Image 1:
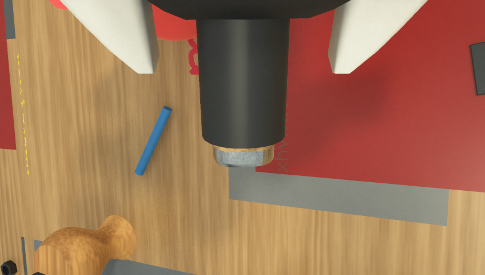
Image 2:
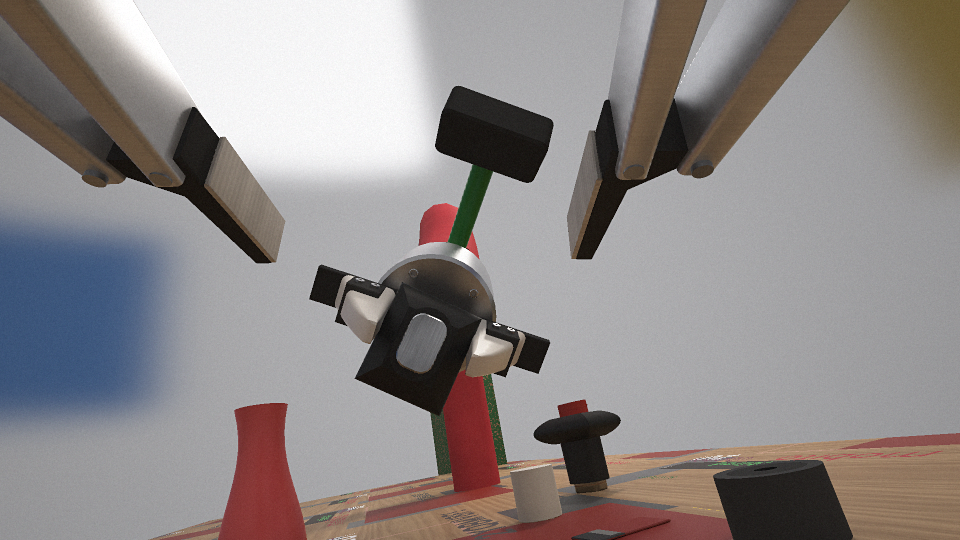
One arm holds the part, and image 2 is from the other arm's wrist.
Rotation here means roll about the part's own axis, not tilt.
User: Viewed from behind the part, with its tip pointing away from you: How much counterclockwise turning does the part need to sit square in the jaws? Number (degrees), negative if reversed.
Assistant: -6
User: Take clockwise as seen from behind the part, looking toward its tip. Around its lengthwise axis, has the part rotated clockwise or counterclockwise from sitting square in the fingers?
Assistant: Counterclockwise
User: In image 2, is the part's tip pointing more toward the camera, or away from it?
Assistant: Toward
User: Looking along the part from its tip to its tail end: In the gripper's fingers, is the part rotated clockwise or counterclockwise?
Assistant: Clockwise
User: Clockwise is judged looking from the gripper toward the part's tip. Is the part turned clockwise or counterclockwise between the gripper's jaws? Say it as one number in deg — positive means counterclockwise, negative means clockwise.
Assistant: 6
